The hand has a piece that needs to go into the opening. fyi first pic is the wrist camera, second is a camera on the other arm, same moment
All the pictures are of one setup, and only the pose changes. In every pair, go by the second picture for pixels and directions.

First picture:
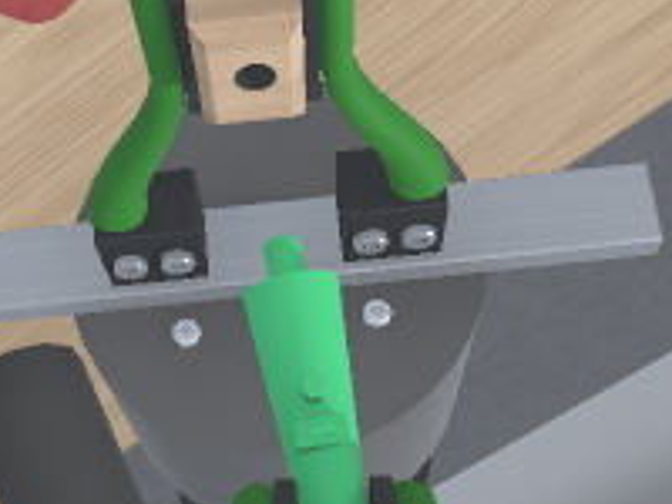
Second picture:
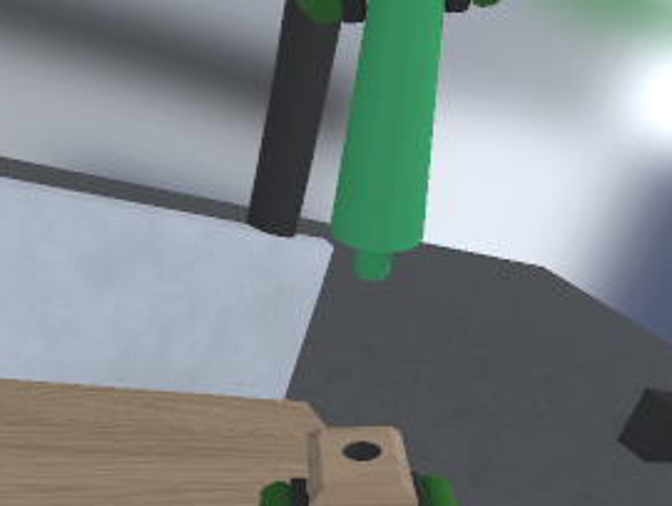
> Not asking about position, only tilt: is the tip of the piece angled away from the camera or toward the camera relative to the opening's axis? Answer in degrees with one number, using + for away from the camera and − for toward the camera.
10
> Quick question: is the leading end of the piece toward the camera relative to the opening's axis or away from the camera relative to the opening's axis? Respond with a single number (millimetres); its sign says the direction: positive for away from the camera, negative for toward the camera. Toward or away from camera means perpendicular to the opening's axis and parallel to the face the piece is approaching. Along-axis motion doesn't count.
1.6
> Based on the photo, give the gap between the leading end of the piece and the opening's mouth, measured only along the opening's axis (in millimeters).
23.7

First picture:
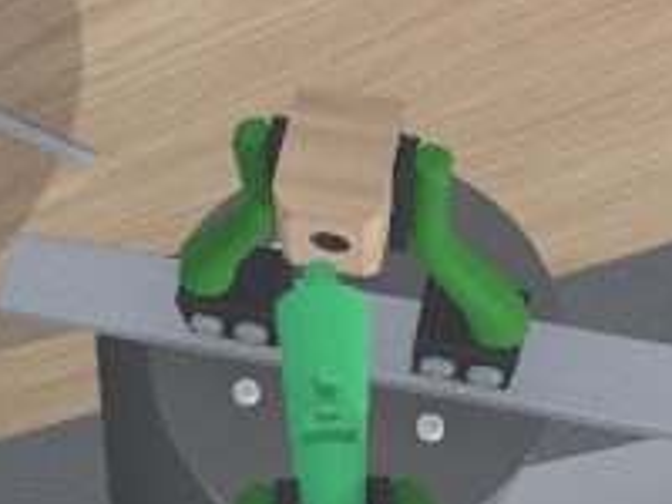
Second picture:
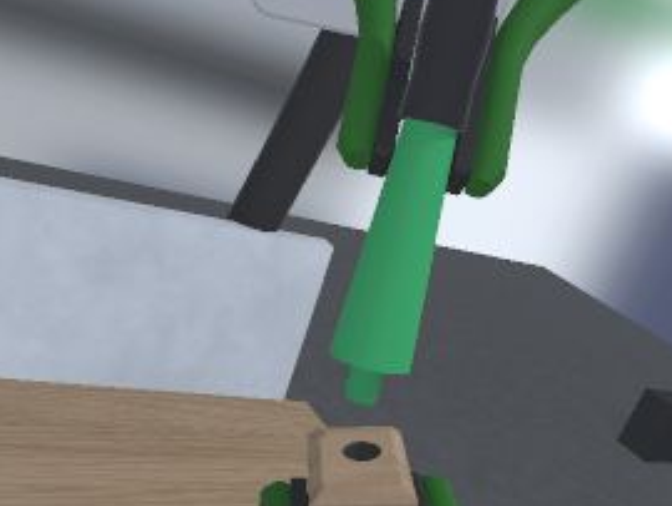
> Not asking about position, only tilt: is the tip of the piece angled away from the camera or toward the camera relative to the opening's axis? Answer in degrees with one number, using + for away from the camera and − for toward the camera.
-11
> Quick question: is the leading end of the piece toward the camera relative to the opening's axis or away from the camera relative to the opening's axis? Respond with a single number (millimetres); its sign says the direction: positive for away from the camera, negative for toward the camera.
4.2
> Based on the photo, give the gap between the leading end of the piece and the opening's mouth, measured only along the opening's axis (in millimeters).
5.5

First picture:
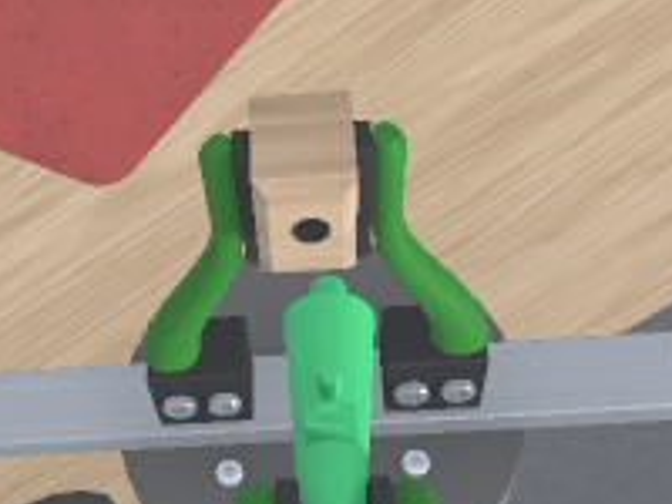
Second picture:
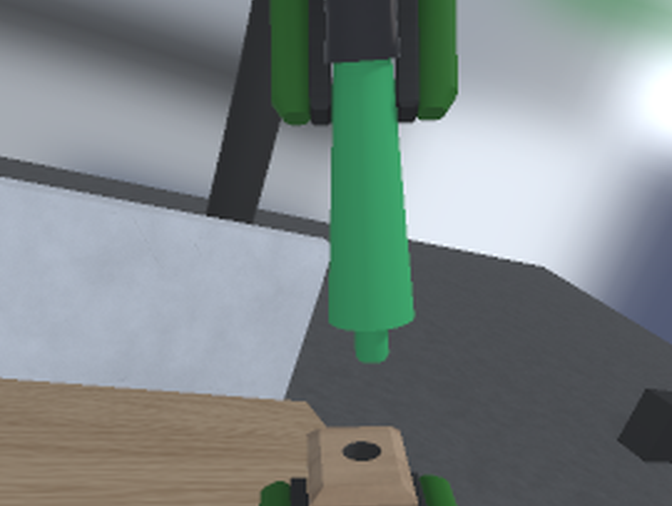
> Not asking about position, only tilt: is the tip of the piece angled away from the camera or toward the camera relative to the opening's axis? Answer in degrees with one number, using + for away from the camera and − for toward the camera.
-3
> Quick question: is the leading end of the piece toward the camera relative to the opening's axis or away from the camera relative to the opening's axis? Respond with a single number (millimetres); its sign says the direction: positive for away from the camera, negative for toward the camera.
4.1
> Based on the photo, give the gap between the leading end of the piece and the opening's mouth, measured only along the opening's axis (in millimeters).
11.6

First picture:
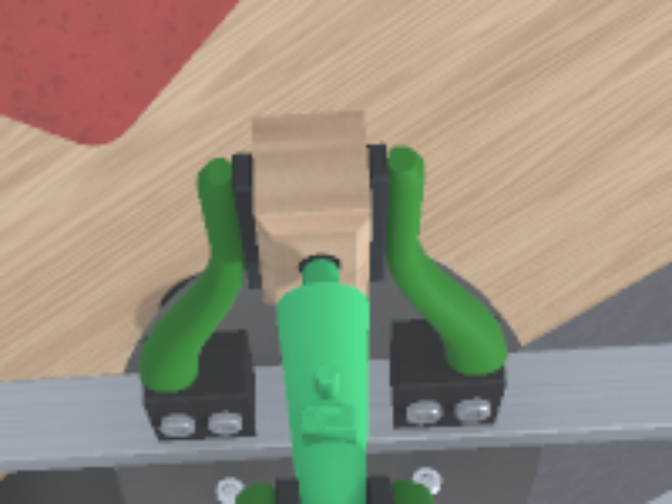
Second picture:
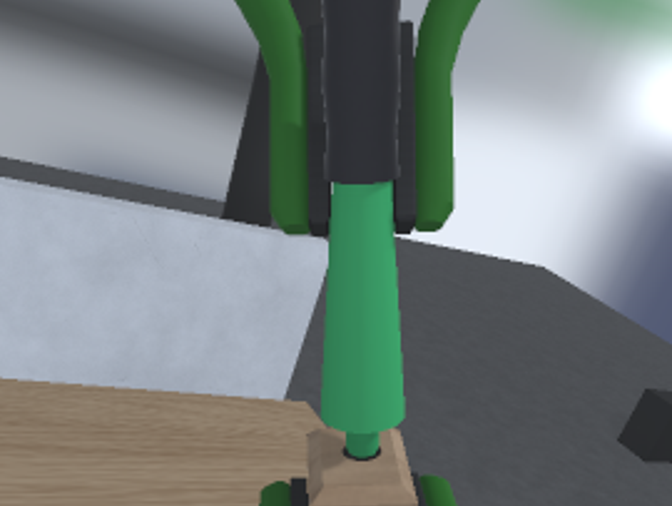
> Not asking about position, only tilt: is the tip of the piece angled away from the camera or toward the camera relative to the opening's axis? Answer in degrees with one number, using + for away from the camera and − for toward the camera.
0
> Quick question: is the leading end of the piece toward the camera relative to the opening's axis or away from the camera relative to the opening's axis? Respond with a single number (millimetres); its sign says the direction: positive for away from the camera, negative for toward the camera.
-0.1
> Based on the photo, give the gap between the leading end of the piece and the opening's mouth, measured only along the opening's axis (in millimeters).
0.2

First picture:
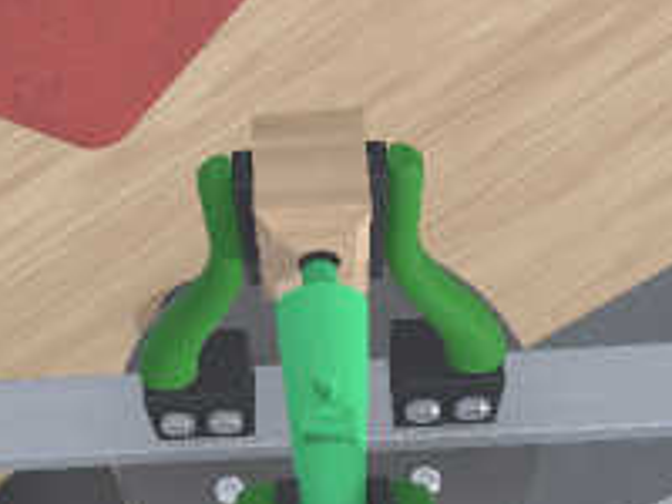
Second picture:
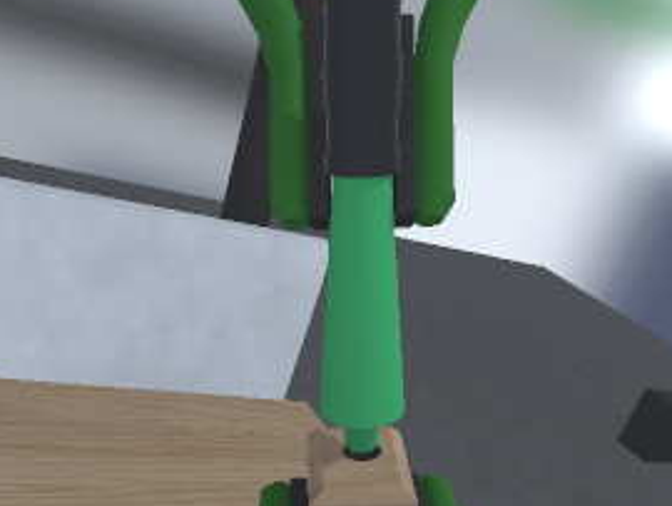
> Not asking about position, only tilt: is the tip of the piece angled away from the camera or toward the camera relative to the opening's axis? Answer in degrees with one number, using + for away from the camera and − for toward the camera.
0
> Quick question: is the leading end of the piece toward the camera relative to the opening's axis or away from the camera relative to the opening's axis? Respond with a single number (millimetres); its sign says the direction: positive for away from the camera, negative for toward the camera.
0.0
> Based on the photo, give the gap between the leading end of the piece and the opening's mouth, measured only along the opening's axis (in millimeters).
0.8

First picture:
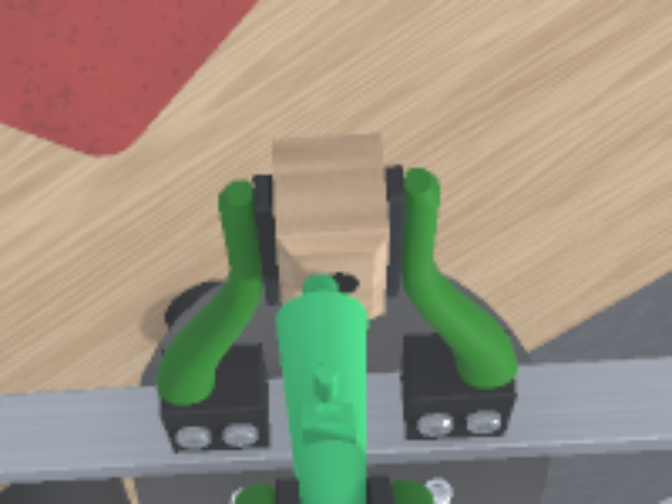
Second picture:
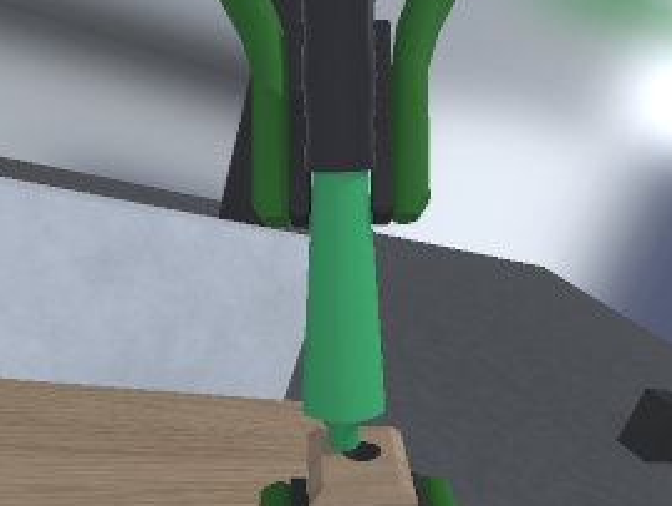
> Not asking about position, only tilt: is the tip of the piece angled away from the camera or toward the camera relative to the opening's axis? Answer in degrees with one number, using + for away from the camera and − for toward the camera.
-6
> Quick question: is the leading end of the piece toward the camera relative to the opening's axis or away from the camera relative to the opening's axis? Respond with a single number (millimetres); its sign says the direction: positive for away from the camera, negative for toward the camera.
0.9
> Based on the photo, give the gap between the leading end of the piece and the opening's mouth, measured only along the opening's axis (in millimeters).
0.3
